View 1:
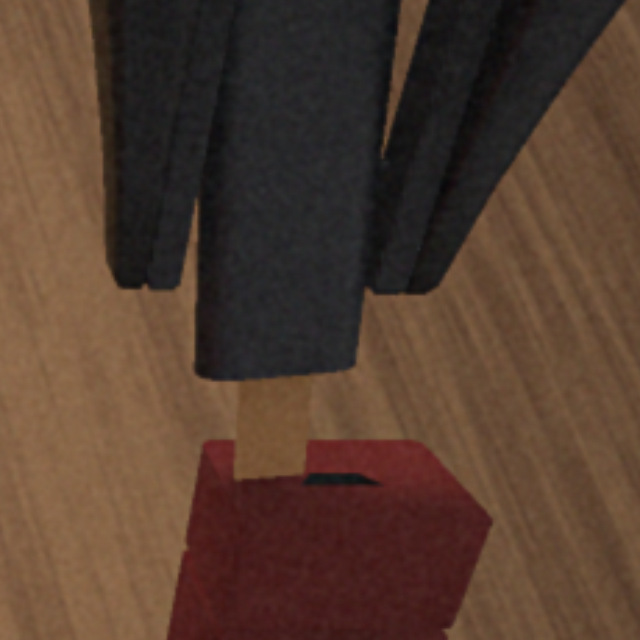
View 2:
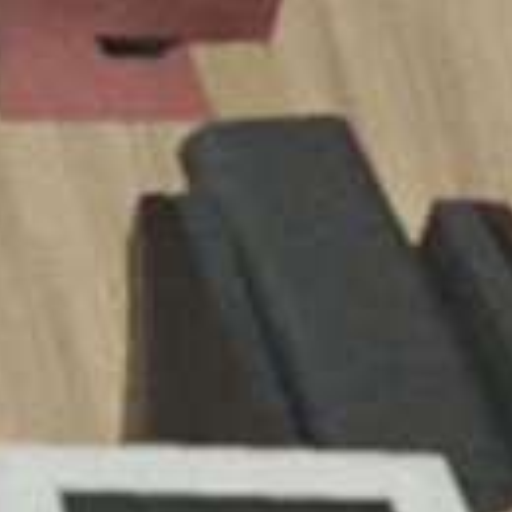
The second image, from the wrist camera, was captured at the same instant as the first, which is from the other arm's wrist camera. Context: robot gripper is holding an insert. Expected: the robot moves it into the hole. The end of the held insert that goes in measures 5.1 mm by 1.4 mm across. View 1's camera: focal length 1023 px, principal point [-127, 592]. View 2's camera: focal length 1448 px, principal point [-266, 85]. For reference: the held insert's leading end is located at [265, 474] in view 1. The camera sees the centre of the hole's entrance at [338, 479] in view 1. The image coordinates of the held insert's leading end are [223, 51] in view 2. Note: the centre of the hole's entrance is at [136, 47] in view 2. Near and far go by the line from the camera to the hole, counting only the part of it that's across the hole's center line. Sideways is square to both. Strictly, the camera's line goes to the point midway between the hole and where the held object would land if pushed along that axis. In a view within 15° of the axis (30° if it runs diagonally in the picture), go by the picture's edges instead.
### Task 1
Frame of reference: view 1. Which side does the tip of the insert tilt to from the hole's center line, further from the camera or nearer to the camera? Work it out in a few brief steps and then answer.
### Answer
If it were straight, the insert would be seen about 64° from end-on
It's seen about 69° from end-on
Its back end leans 69 - 64 = 5° further from the camera, so its tip points nearer to the camera
=> Nearer
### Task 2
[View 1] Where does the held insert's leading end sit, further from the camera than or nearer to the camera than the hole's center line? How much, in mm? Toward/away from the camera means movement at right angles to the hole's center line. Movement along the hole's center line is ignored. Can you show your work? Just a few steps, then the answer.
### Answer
View 1: tip at [265, 474], hole at [338, 479]
View 2: tip at [223, 51], hole at [136, 47]
Let g be the gap along the axis, d the offset away from view 1's camera, and s the offset to the right in view 1
s ≈ -5.0 mm
In view 1 it looks -0.6 mm out along the axis: 0.9 g + 0.44 d + 0.01 s = -0.6
In view 2 it looks 5.1 mm across the axis (right is positive): -0.74 d - 0.68 s = 5.1
Solving: g = 0.5 mm, d = -2.3 mm
=> Nearer, 2.3 mm
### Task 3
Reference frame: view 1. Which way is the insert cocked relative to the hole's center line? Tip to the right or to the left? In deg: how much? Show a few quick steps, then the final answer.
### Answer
Tip at [265, 474]
20 mm back along its center line: [286, 188]
If it were straight, that would be at [329, 194]
The difference has a component of 45.2 px to the left
At about 16.39 px/mm, that's 45.2 / 16.39 = 2.8 mm
Its back end leans asin(2.8 / 20) = 8° that way, so its tip points to the right
=> Right, 8 degrees
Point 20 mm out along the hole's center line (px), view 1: [414, 201]
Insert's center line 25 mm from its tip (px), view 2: [366, 378]
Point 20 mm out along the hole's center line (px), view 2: [211, 266]
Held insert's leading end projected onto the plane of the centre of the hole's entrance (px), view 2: [221, 46]
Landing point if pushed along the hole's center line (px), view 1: [264, 480]
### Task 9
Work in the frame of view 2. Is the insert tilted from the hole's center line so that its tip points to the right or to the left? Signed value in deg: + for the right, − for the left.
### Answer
-1
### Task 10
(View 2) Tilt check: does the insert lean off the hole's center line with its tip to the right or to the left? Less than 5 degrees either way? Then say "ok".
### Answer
ok
